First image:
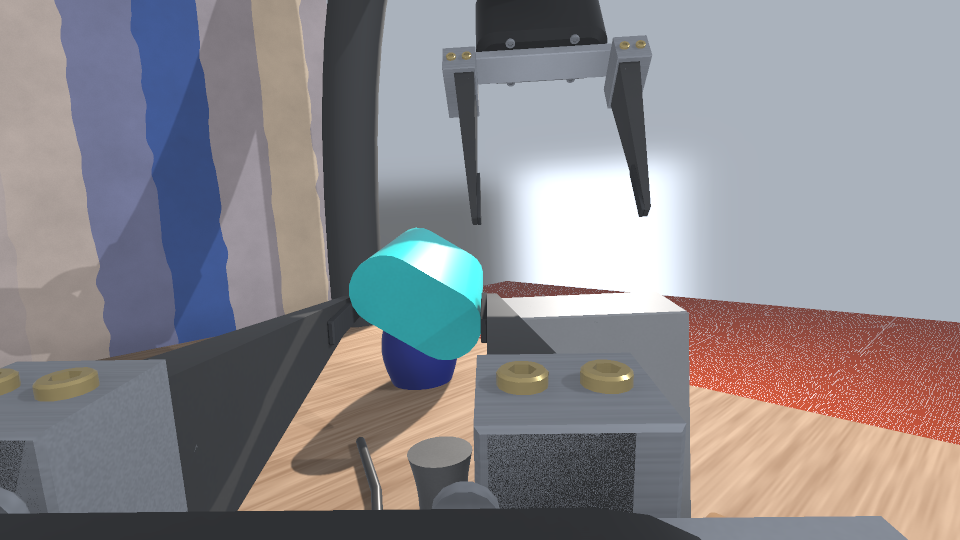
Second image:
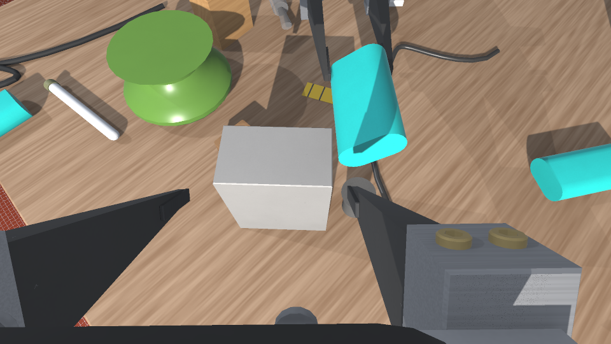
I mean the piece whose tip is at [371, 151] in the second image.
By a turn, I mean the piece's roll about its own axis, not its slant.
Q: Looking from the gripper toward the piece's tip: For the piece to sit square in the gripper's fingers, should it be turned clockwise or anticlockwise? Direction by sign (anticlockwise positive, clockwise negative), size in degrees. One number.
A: 32

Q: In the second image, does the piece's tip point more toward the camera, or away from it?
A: Toward
